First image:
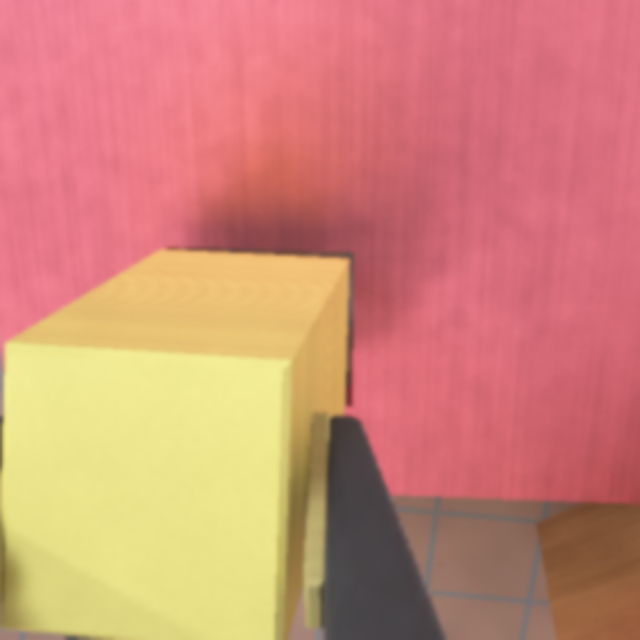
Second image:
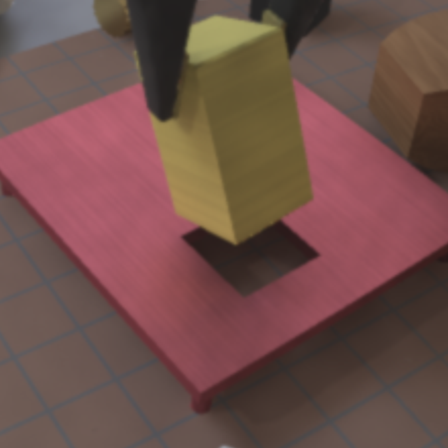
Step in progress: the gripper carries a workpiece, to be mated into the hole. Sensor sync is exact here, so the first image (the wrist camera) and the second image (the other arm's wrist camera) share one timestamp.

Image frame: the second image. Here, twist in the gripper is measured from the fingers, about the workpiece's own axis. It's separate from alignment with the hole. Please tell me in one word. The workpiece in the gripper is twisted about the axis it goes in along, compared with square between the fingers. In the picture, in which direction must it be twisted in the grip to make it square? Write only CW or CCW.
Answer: CCW
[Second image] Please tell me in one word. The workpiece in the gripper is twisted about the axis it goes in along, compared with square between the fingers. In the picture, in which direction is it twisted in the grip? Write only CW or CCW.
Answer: CW
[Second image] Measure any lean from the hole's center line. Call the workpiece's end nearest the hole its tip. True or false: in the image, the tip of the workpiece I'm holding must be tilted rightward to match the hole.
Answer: False
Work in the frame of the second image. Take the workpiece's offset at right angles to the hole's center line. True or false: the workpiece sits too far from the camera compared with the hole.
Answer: True
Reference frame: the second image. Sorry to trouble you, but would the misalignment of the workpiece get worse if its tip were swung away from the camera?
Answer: No
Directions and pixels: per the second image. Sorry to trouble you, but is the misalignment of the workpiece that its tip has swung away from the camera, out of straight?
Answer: No
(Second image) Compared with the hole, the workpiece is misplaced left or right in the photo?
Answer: Left
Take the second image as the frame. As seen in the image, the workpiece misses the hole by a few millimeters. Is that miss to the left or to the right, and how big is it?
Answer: To the left, 2.8 mm
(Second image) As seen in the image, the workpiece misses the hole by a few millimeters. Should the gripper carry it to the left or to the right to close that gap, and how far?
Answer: To the right, 2.8 mm
